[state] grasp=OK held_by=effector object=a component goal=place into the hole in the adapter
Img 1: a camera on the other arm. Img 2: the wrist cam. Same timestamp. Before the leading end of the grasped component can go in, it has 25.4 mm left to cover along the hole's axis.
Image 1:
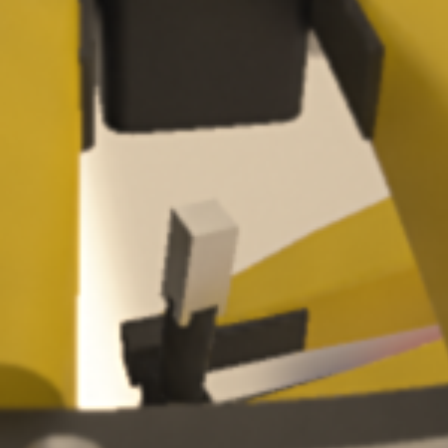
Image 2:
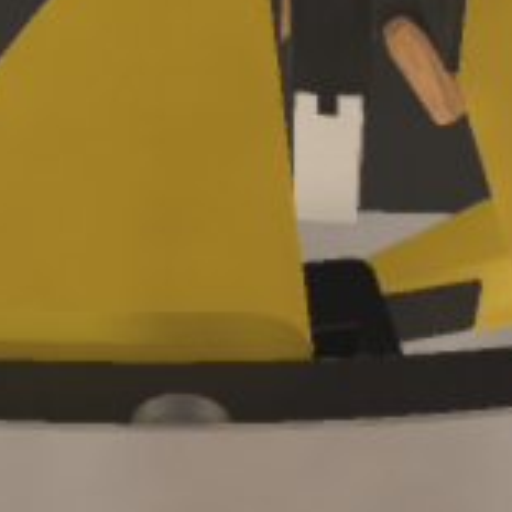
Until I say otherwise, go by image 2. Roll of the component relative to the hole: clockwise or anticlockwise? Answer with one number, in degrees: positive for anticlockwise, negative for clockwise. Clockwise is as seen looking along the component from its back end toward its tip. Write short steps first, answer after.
Across its tip, its midline runs from [298, 204] to [356, 208]
Matched to the hole, that would run from [298, 208] to [355, 203]
So it's rolled about 16° clockwise
Answer: -16

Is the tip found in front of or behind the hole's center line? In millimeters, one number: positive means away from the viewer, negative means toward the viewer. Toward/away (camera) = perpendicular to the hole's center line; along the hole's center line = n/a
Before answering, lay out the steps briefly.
Image 2: tip at [327, 206], hole at [331, 347]
Image 1: tip at [205, 216], hole at [236, 89]
Let g be the gap along the axis, d the offset away from image 2's camera, and s the offset to the right in image 2
s ≈ -1.7 mm
In image 2 it looks 20.3 mm out along the axis: 0.71 g + 0.7 d + 0.01 s = 20.3
In image 1 it looks -3.7 mm across the axis (right is positive): -0.89 d + 0.45 s = -3.7
Solving: g = 25.4 mm, d = 3.3 mm
Answer: +3.3

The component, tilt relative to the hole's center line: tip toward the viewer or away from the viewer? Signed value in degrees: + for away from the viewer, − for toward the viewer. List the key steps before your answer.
If it were straight, the component would be seen about 53° from end-on
It's seen about 57° from end-on
Its back end leans 57 - 53 = 4° away from the viewer, so its tip points toward the viewer
Answer: -4

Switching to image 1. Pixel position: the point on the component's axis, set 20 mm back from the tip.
[192, 303]

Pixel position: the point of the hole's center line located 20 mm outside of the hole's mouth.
[229, 193]

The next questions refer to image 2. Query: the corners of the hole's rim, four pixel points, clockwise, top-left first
[298, 331], [354, 324], [366, 363], [308, 370]

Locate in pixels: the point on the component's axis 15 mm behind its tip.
[329, 115]

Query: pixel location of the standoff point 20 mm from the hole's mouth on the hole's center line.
[337, 249]

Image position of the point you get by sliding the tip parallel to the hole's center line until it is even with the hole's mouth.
[321, 332]

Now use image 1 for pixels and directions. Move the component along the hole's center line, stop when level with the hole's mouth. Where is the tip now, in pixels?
[212, 87]
